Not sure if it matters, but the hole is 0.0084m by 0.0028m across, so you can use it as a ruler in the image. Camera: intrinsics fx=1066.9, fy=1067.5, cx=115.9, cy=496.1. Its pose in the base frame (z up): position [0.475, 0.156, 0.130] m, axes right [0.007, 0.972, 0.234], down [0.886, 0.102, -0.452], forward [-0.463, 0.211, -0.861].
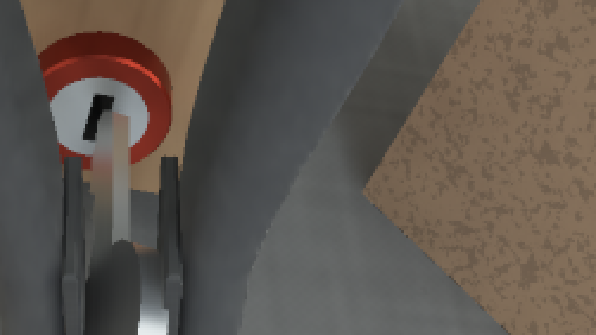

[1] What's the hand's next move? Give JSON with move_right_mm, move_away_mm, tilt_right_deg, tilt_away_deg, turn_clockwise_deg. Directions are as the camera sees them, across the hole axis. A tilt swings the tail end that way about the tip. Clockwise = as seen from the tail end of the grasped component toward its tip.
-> {"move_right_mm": -1.5, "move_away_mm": 0.7, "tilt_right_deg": 0, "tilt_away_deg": 0, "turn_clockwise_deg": -10}
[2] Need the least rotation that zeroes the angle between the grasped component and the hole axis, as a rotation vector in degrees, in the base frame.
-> [0, 0, 0]
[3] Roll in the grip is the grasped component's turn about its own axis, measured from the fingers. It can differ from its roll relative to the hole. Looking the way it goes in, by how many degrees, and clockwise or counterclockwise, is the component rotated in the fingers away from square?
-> It's rotated 24° clockwise away from square.
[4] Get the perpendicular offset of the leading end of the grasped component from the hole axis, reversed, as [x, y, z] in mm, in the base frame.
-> [0.0, -1.3, -1.0]
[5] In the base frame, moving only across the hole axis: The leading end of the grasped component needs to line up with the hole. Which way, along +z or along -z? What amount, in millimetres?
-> 1.0 mm -z
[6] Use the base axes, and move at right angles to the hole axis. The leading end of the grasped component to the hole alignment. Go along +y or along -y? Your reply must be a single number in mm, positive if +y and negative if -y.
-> -1.3
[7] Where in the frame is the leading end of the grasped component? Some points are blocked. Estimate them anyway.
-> (108, 119)
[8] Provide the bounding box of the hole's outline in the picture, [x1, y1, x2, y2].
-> [81, 92, 114, 142]
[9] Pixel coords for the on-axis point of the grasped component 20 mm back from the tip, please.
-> (108, 231)
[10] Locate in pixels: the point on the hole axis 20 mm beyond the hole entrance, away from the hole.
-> (97, 230)
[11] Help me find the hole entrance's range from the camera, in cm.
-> 15.6 cm
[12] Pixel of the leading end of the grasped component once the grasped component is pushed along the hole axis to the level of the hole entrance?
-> (108, 114)
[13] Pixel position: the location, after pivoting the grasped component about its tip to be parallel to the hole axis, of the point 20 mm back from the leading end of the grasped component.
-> (109, 231)
